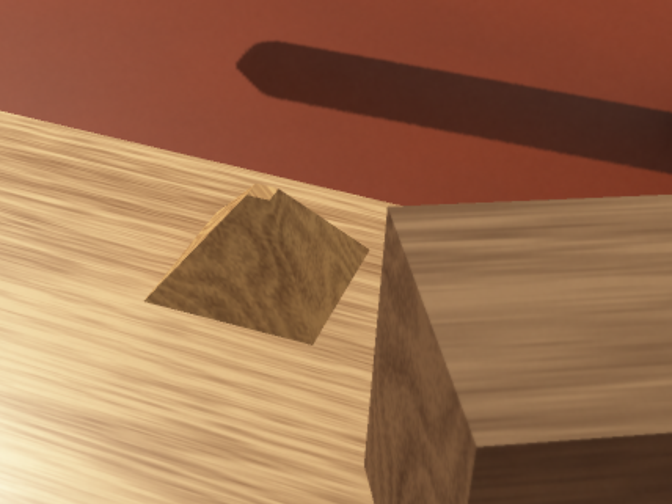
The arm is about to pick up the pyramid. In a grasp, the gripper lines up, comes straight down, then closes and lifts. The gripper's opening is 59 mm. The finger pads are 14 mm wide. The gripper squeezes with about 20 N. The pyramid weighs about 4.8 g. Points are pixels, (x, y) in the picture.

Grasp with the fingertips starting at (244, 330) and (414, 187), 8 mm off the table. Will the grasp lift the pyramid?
No
